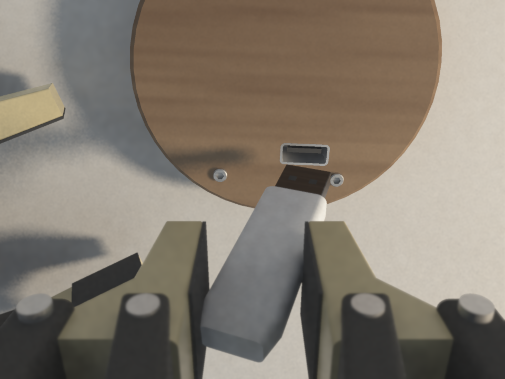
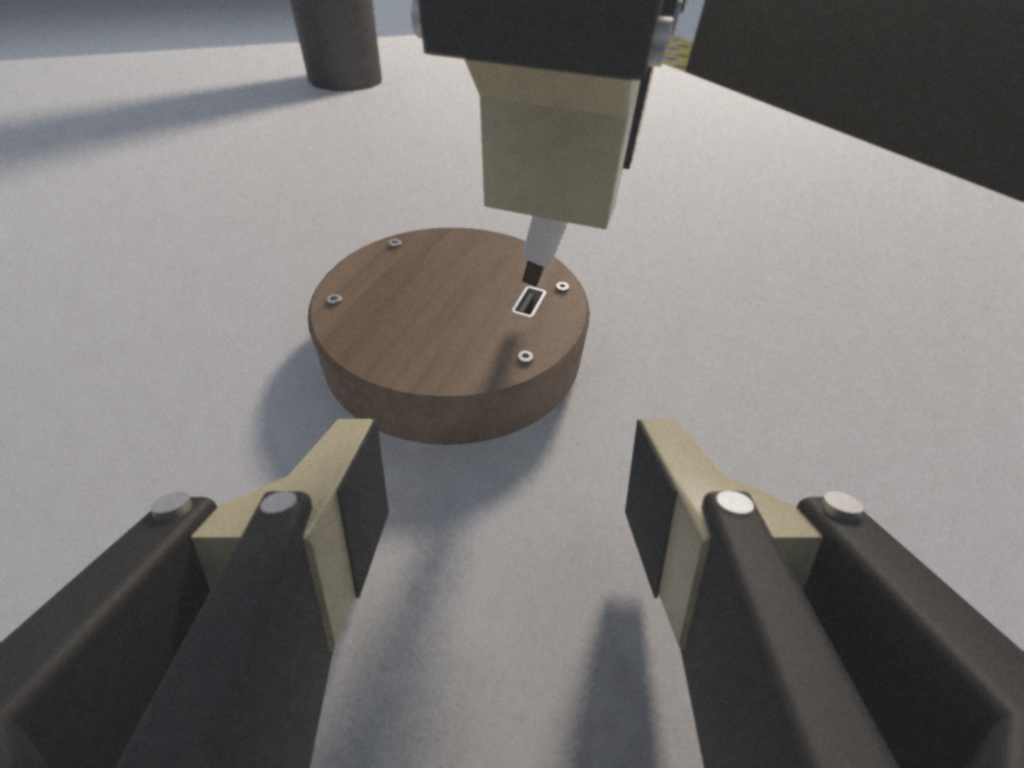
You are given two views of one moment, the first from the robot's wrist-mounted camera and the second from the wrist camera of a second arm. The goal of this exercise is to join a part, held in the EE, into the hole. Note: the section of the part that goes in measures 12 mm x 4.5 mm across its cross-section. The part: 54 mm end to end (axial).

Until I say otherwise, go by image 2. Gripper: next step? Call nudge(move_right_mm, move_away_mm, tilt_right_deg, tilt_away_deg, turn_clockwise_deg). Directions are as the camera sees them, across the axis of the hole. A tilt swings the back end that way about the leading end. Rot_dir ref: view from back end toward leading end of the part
nudge(-0.9, 0.3, -7, 22, 3)

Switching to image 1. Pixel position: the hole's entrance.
[304, 154]

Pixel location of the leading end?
[308, 174]

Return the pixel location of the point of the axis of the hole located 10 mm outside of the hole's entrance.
[308, 168]

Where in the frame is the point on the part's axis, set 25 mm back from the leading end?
[279, 237]

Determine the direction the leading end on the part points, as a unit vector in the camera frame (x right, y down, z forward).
[0.34, -0.57, 0.75]

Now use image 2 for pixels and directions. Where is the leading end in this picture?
[535, 268]

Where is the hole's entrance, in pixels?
[529, 301]

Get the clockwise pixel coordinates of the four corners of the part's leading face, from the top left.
[535, 248], [550, 254], [536, 288], [521, 282]

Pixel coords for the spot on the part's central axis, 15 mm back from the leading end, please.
[546, 233]

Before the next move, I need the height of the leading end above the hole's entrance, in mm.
11.7

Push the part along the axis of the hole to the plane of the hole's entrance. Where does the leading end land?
[532, 302]

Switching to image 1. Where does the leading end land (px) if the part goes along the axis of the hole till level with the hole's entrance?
[304, 157]

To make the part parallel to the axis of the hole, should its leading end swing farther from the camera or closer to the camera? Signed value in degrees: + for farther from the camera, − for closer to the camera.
6.2

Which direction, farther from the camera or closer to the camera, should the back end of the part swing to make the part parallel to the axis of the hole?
Closer
